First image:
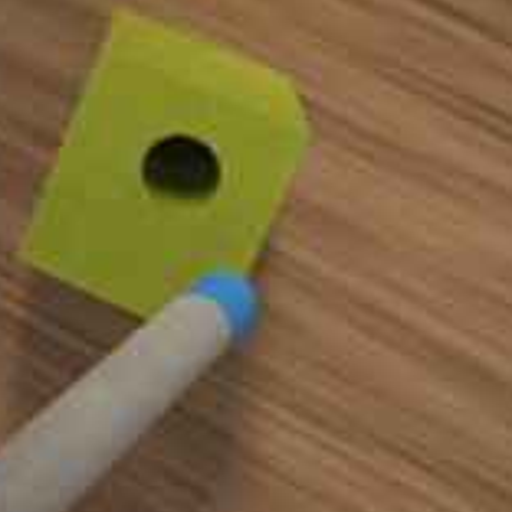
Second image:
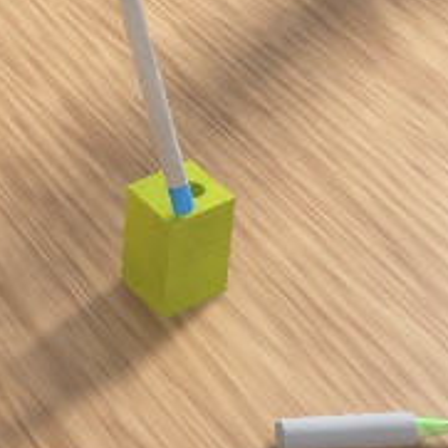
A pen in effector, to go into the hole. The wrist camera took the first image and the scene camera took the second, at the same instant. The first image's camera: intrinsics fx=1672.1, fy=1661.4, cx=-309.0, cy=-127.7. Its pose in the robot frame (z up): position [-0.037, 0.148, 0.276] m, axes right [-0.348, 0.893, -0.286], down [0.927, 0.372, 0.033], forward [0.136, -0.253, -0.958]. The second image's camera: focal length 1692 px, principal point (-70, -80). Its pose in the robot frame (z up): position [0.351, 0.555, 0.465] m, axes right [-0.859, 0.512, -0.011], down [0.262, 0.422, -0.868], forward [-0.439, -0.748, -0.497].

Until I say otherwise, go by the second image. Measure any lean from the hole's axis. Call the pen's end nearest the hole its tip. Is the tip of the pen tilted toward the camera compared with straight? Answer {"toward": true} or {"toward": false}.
{"toward": true}
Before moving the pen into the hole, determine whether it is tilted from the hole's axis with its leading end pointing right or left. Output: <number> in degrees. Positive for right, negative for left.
16.8
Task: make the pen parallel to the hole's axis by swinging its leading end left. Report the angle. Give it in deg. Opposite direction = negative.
16.8
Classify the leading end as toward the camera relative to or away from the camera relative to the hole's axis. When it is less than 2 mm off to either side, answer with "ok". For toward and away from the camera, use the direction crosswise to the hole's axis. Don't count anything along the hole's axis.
Toward
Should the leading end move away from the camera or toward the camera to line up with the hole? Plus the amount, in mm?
Away, 16.4 mm
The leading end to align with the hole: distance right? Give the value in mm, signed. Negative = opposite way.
2.0
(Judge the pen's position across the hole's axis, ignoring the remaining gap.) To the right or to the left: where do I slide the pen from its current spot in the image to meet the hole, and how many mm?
To the right, 2.0 mm
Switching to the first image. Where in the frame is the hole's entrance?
(180, 172)
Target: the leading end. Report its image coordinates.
(226, 299)
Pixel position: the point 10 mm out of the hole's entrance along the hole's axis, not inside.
(180, 188)
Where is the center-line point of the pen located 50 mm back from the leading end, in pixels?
(80, 434)
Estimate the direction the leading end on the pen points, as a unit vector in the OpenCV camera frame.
[0.56, -0.07, 0.82]
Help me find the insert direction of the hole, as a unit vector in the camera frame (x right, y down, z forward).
[0.29, -0.03, 0.96]
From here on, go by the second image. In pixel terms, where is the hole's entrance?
(191, 189)
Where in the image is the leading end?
(184, 210)
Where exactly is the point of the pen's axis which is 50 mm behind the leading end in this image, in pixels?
(153, 95)
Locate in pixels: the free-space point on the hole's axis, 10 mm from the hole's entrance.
(193, 168)
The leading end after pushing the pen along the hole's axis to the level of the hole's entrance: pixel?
(184, 216)
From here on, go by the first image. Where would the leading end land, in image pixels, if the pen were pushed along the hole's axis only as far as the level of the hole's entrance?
(226, 293)
